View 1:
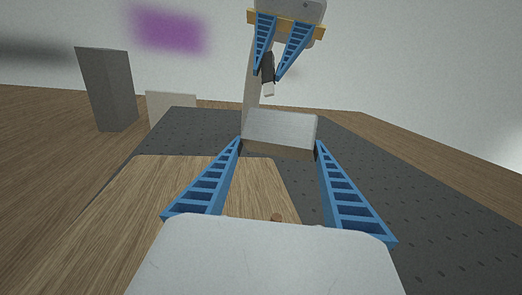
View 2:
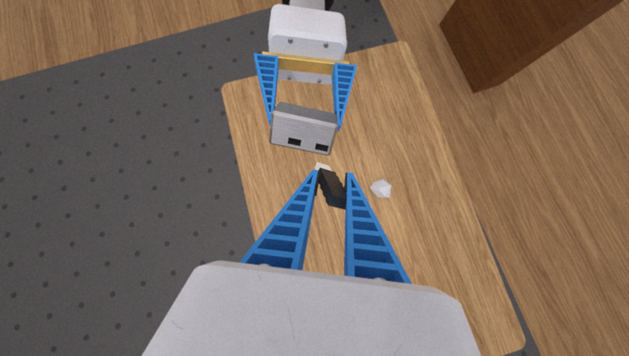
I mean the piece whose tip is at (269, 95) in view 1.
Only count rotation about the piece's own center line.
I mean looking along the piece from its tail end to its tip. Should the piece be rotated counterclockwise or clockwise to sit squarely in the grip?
counterclockwise

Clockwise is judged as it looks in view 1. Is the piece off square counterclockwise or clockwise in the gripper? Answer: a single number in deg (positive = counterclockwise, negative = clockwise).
22

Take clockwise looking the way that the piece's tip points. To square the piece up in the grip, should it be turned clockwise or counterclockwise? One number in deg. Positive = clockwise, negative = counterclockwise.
-22
